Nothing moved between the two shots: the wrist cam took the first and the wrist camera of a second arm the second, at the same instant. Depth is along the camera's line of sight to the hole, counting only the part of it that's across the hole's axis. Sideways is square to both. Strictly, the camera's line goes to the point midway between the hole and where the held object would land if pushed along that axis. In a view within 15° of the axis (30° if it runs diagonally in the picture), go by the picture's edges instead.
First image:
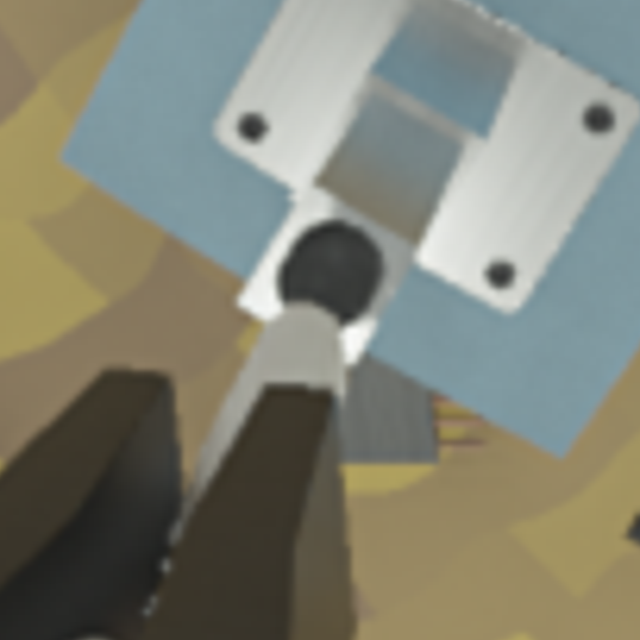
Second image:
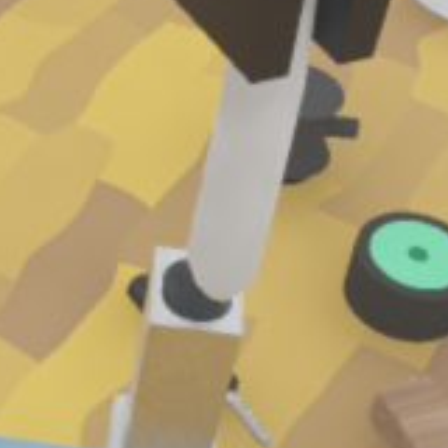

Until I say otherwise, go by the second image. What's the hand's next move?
Swing the grasped part's rear end 4.6° closer to the camera, pivoting on its leading end. Twist it 34.8° clockwise, as seen from its rear end. Shift the grasped part 3 mm left and 5 mm farther from the camera. Then slide it straight in.
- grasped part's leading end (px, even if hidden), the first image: (312, 342)
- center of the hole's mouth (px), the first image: (328, 277)
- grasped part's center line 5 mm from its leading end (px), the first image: (304, 360)
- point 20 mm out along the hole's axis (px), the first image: (285, 355)
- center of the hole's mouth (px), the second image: (197, 289)
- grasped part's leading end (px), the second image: (215, 285)
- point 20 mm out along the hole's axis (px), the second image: (219, 186)
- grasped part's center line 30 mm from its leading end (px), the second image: (257, 110)
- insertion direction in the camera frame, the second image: [-0.03, 0.80, 0.60]
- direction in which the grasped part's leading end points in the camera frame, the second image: [-0.08, 0.84, 0.54]
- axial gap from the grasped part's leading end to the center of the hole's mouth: 6 mm
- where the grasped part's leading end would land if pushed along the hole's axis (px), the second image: (209, 313)
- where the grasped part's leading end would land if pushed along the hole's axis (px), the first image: (324, 320)
